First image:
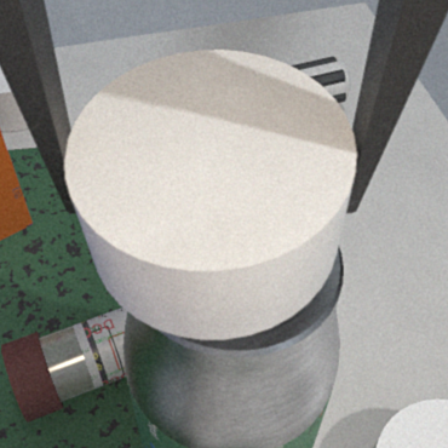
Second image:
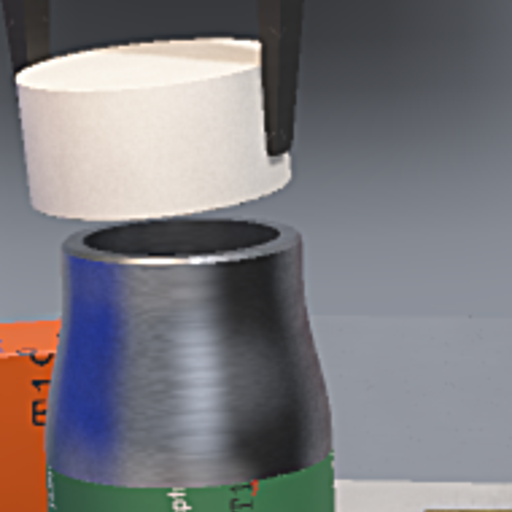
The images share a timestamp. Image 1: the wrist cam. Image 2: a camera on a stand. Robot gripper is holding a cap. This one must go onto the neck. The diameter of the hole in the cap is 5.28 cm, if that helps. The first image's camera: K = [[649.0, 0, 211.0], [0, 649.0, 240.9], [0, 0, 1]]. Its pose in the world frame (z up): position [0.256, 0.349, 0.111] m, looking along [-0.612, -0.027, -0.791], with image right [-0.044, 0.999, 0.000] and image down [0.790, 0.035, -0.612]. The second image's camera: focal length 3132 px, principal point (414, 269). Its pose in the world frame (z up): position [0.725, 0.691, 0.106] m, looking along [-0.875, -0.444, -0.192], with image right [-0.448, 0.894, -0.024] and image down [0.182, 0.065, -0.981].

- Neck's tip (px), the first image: (235, 257)
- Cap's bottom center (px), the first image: (214, 228)
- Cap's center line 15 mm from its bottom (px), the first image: (211, 186)
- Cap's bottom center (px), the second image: (161, 189)
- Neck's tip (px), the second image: (181, 236)
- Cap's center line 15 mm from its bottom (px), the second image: (153, 120)
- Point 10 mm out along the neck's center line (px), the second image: (179, 190)
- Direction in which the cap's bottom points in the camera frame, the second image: [0.09, 0.97, 0.24]
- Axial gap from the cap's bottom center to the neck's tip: 9.7 mm
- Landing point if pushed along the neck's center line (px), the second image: (163, 234)
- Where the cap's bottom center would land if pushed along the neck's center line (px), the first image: (214, 253)

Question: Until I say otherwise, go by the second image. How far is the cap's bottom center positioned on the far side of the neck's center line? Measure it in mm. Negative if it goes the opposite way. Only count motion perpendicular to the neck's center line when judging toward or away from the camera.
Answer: +3.4

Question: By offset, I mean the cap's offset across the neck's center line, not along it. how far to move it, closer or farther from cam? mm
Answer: closer, 3.4 mm

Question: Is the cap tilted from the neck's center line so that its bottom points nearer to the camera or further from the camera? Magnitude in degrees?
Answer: 3° further

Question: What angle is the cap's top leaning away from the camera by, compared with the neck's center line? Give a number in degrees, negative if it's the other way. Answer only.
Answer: -3

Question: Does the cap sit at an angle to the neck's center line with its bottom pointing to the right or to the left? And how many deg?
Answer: 4° right
